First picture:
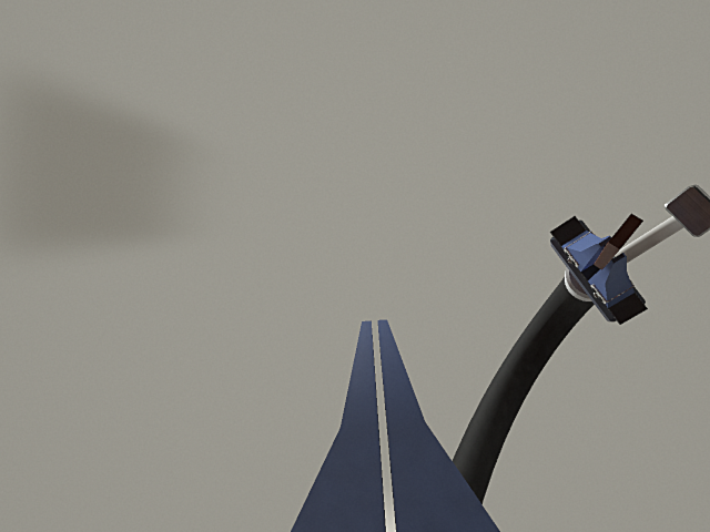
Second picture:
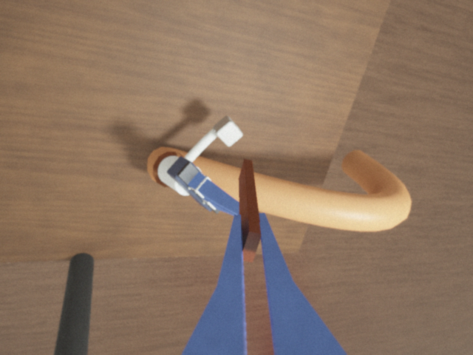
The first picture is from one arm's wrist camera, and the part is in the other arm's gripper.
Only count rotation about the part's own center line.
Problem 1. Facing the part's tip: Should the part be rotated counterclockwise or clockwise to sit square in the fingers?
clockwise
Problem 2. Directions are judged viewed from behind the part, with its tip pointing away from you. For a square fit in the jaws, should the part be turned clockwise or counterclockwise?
counterclockwise
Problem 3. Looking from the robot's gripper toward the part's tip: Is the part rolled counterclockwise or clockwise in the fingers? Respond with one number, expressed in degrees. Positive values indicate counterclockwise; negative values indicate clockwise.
-19
